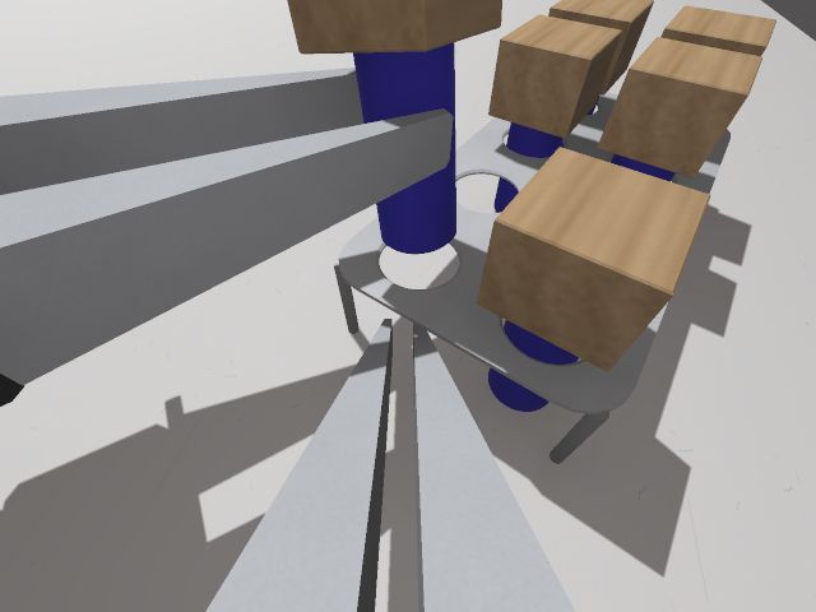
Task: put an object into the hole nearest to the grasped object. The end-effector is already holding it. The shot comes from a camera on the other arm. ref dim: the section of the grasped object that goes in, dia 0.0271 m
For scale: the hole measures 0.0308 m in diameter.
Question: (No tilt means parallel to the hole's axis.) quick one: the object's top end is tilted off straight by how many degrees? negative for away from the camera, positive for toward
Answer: -12°

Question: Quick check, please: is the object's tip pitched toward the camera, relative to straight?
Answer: Yes

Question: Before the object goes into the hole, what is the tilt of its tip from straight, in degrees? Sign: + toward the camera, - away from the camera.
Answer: +12°

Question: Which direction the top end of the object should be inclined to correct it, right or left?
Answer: It should be inclined to the right.

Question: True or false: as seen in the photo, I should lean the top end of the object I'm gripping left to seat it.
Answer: False

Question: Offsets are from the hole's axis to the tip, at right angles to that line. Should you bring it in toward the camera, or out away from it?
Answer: In toward the camera
